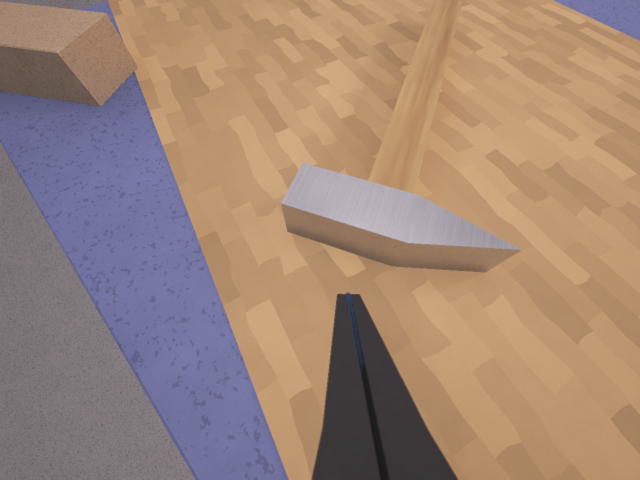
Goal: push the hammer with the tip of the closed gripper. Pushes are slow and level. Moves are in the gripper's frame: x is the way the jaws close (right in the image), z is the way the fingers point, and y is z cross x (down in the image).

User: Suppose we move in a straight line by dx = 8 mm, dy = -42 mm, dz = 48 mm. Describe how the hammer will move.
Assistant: It slides, and turns clockwise by about 10° (seen from above).

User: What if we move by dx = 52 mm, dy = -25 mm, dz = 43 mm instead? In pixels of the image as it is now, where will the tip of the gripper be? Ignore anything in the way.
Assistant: [435, 217]

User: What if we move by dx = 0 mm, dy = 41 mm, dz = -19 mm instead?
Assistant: [347, 408]

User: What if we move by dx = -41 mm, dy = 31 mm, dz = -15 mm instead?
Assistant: [252, 381]

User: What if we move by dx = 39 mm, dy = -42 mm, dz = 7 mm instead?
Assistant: [448, 202]

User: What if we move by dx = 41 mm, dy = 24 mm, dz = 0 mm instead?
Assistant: [433, 344]

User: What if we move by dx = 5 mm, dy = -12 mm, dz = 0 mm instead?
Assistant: [360, 275]
